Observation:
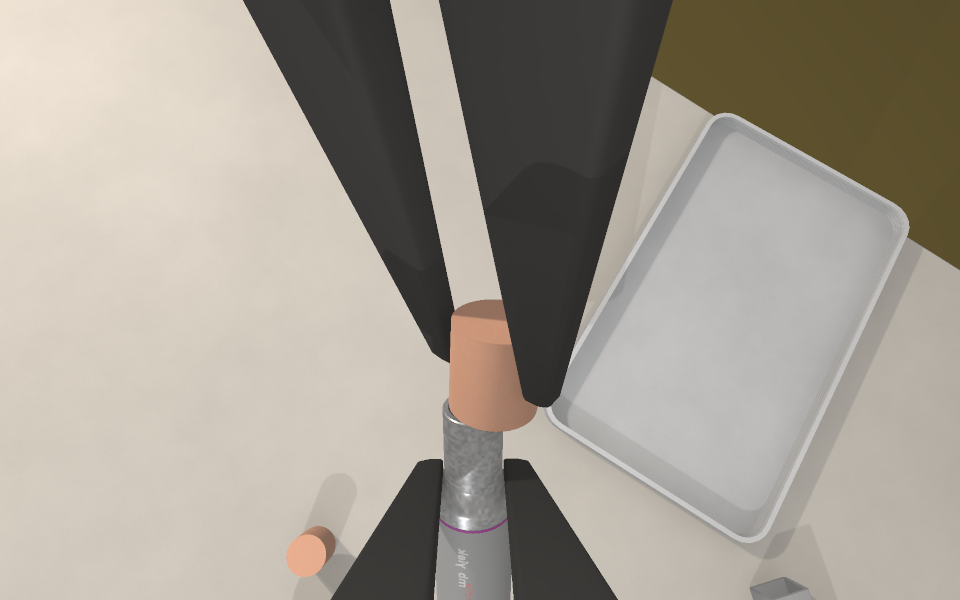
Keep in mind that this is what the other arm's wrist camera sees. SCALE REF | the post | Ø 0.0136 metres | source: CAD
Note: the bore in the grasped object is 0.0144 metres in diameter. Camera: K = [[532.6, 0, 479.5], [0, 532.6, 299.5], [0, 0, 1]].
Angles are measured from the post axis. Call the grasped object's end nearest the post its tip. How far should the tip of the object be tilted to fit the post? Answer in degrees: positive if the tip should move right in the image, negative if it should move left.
+3°

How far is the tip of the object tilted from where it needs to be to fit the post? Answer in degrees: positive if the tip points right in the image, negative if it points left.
-3°

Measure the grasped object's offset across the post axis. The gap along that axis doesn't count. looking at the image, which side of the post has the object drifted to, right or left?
right

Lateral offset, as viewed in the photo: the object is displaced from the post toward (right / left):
Right

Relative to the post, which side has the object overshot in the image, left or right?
Right

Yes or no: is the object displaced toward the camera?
Yes

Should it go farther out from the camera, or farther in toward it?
Farther out from the camera, 6.5 mm.

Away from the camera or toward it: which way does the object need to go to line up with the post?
away

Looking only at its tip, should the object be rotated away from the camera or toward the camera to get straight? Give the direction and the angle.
Toward the camera, 2°

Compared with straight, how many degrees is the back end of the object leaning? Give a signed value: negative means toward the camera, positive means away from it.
-2°
